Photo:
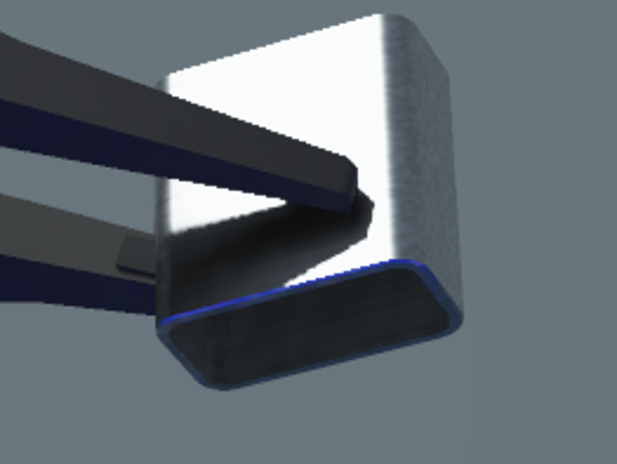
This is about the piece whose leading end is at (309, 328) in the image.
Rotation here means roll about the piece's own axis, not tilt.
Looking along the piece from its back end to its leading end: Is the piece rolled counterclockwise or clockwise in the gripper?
clockwise
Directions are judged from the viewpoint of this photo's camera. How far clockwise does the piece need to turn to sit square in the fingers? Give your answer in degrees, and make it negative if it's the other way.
22
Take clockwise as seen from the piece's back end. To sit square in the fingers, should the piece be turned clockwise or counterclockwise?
counterclockwise
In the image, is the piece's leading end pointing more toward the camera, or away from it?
toward
